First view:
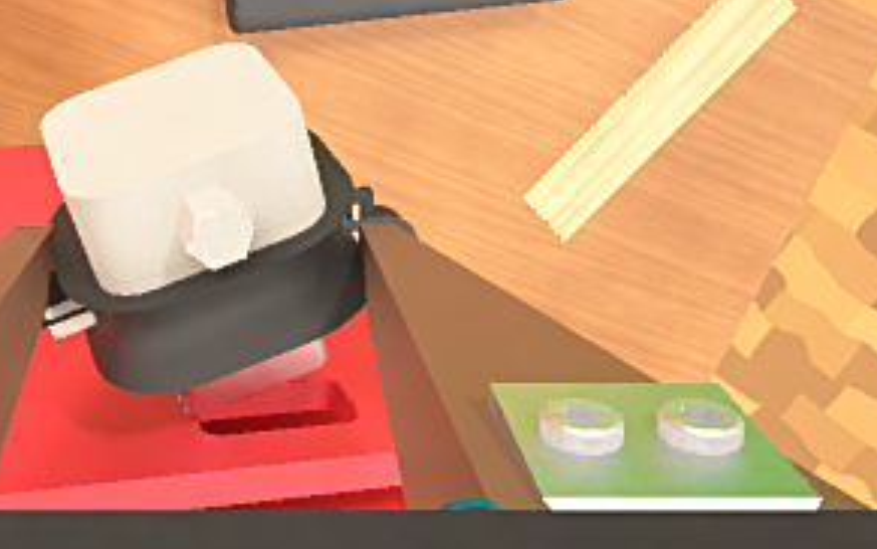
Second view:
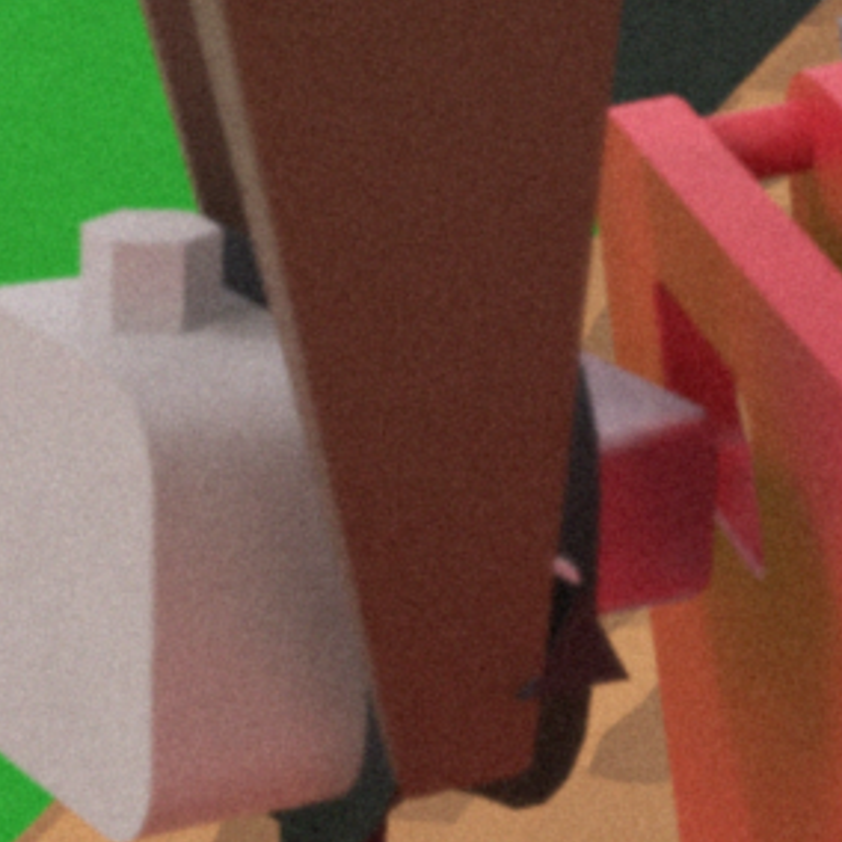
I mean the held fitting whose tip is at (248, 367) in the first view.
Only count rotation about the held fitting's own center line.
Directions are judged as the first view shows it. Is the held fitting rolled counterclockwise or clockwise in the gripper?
counterclockwise
